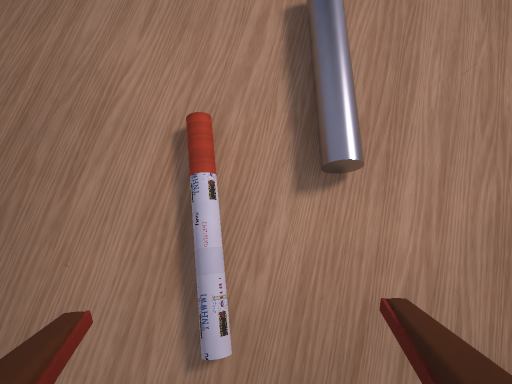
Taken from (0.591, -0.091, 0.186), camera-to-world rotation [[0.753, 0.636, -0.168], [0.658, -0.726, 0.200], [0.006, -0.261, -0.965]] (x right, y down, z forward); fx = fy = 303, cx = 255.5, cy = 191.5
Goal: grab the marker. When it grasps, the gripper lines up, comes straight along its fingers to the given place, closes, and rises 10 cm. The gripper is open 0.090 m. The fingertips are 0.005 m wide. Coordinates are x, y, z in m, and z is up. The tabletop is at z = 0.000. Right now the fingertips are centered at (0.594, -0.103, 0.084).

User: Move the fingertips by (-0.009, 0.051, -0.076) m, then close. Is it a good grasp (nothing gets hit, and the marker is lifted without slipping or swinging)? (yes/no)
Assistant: no
